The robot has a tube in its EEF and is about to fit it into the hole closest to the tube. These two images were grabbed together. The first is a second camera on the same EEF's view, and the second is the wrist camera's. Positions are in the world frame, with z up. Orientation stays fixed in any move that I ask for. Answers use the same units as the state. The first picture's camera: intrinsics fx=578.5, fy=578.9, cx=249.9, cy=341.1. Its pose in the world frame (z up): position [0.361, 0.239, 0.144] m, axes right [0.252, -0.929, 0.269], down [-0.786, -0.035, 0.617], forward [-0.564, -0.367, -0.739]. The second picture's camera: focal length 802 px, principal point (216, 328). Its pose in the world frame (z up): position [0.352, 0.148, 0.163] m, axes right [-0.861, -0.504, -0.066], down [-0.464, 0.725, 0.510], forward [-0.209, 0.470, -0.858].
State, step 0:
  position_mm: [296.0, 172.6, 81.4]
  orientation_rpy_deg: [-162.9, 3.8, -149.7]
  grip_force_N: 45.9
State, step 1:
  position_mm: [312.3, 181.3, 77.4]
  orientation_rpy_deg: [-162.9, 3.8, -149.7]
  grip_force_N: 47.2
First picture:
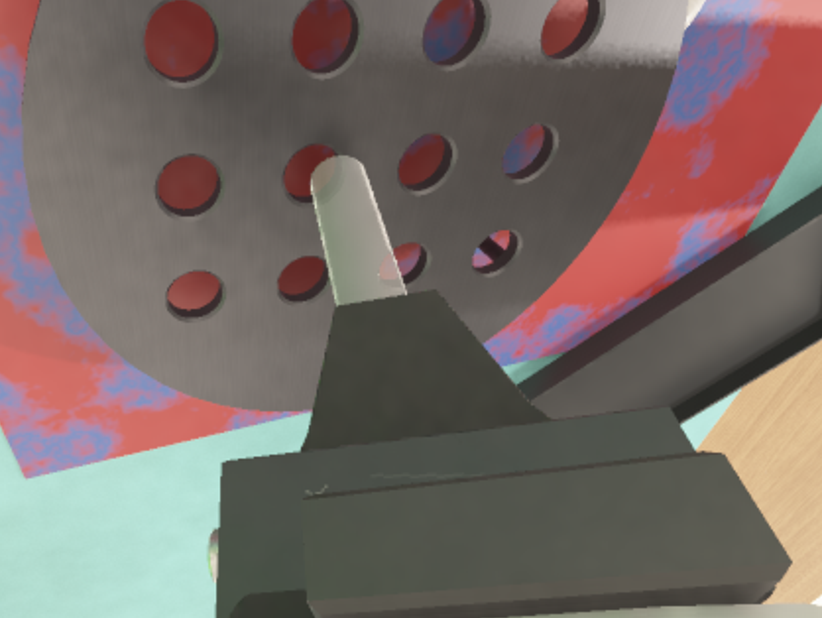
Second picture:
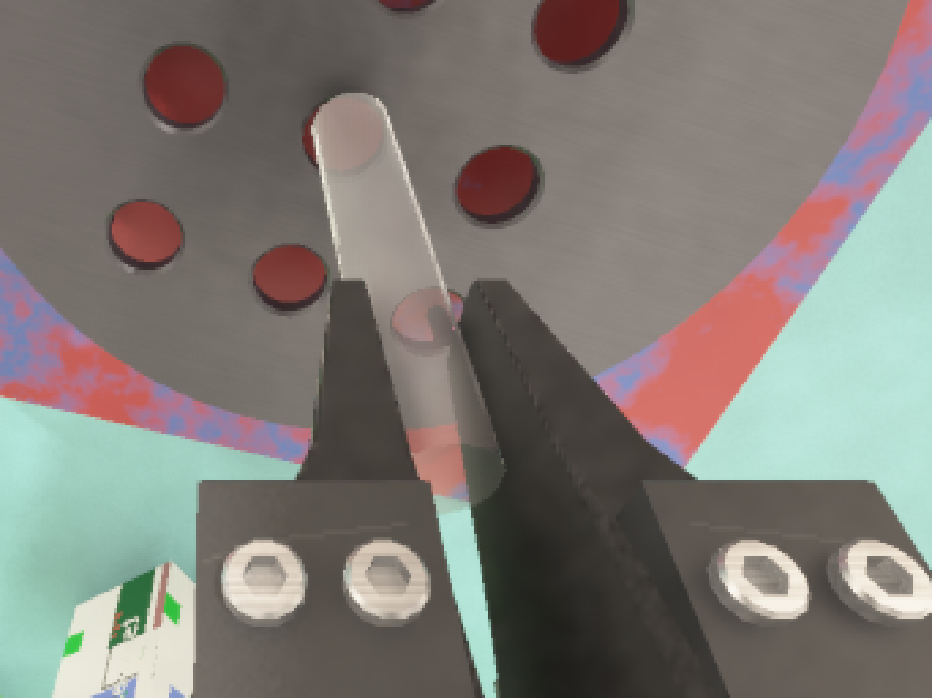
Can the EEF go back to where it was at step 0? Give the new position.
[296.0, 172.6, 81.4]
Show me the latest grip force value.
47.2 N
